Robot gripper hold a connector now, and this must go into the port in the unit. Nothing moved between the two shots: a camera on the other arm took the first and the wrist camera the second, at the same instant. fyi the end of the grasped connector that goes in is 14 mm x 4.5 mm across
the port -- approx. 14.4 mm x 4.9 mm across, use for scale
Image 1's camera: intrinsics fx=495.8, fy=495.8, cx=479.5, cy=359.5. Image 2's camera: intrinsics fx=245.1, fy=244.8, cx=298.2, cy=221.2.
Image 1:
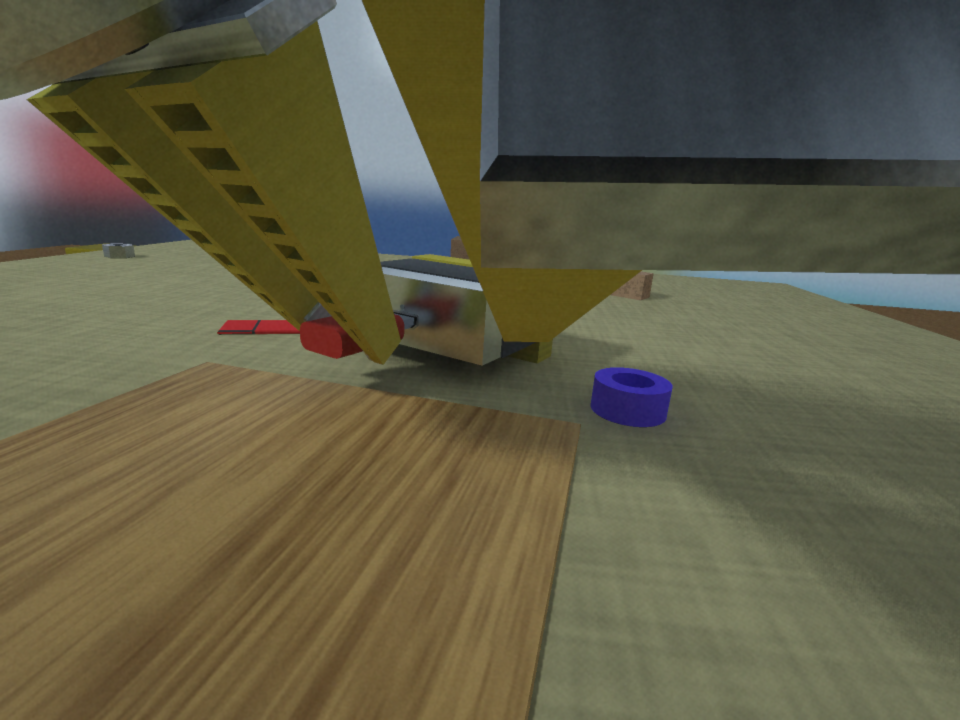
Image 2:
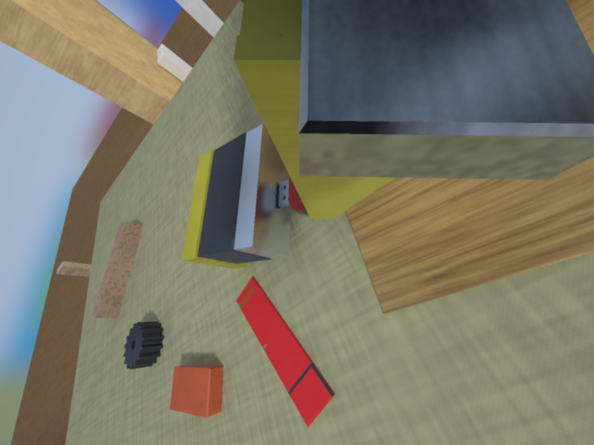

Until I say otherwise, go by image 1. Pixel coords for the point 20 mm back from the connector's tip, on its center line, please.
[363, 329]
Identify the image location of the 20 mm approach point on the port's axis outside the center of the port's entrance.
[366, 329]
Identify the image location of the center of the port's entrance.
[402, 319]
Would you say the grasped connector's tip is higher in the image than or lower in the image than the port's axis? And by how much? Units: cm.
Higher, 0.01 cm
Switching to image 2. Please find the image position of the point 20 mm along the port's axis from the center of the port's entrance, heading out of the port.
[309, 187]
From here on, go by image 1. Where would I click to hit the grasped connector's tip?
[400, 320]
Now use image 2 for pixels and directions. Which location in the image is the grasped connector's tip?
[281, 195]
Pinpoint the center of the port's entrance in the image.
[279, 196]
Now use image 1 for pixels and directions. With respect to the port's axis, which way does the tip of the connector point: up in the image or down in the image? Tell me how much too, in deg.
0°
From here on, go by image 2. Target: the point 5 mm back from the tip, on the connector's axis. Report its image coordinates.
[288, 193]
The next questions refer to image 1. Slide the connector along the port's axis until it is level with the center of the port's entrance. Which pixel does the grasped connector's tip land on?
[402, 319]
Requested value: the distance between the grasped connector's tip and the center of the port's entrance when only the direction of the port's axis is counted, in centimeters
0.14 cm
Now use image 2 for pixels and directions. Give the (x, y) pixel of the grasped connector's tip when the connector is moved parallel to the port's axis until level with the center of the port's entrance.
[279, 196]
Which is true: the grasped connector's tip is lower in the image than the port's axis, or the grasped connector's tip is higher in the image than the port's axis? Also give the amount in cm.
Higher, 0.01 cm
